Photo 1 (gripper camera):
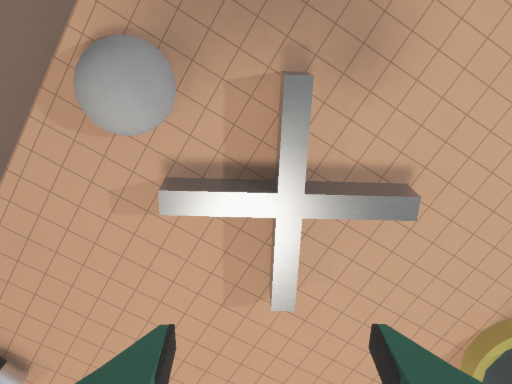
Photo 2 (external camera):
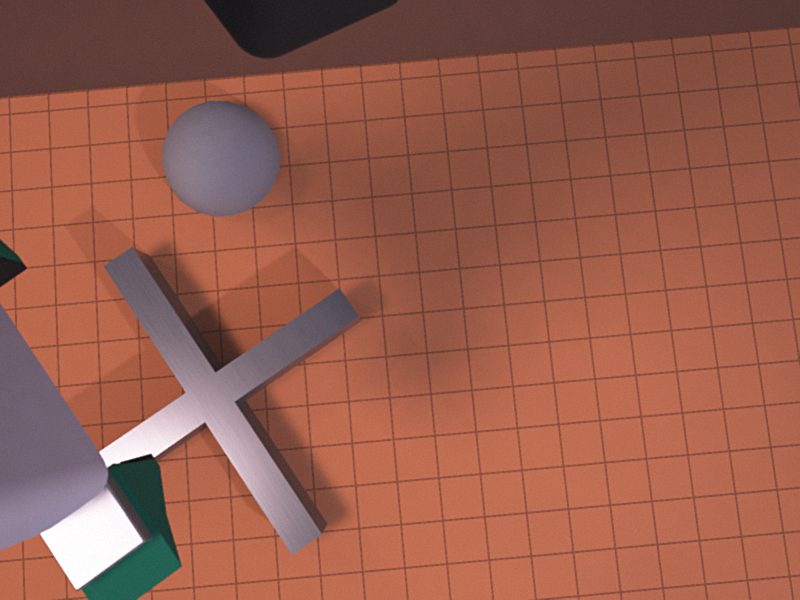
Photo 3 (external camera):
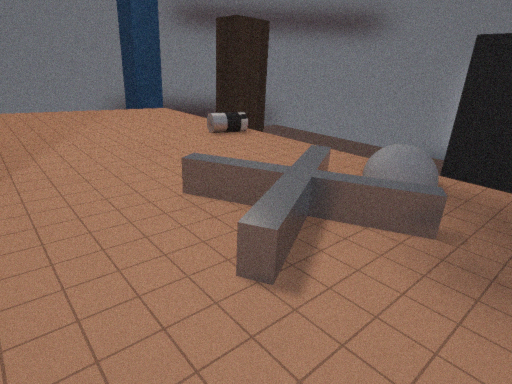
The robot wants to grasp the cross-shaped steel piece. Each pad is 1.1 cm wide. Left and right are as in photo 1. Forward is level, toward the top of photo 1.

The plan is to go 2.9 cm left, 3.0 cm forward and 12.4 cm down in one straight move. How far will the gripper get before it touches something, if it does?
About 11.6 cm
